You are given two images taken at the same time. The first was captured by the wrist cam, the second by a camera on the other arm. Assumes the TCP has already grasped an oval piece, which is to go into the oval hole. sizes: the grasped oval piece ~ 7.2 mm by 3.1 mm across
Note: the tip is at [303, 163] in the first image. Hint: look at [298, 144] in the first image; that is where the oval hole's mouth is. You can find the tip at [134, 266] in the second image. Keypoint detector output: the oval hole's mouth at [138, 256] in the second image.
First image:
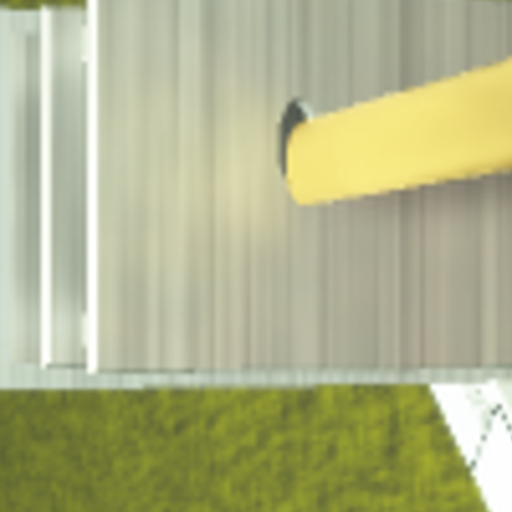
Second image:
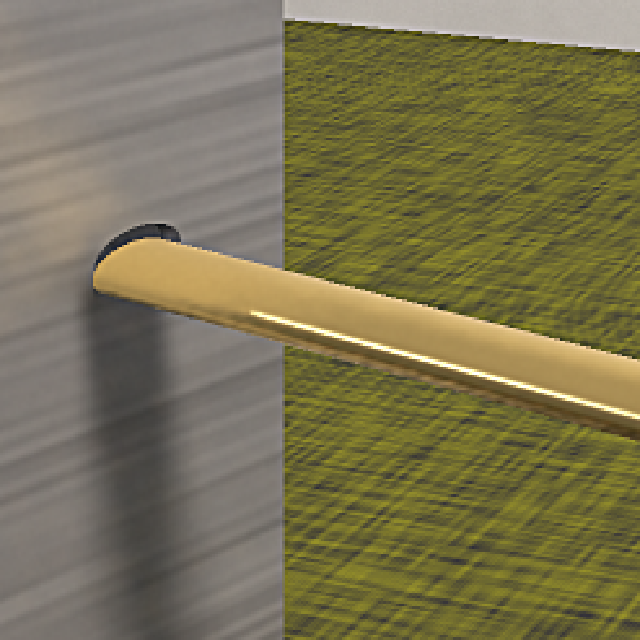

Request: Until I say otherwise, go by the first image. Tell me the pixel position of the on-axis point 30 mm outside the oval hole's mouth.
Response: [447, 102]

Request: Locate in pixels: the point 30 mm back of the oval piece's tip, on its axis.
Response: [463, 125]

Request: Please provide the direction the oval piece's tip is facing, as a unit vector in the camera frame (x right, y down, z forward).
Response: [-0.40, 0.00, 0.92]

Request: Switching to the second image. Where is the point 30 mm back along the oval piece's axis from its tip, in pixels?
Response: [569, 381]

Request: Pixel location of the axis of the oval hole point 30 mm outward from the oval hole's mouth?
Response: [569, 356]

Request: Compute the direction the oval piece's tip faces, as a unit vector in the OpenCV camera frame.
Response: [-0.77, -0.14, 0.62]

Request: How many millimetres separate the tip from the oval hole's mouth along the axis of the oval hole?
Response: 1.2 mm

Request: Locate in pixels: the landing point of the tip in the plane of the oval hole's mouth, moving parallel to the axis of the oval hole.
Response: [119, 263]

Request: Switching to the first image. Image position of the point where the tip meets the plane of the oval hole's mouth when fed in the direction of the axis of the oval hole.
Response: [298, 164]

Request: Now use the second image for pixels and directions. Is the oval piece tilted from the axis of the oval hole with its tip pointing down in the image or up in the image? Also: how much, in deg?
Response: Up, 1 degree

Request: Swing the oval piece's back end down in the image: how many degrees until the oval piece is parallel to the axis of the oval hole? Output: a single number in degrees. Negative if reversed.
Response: -1

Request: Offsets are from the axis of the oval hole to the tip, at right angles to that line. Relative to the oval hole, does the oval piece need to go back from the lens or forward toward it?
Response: Back from the lens, 1.6 mm.

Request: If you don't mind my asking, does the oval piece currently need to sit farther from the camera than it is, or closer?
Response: farther
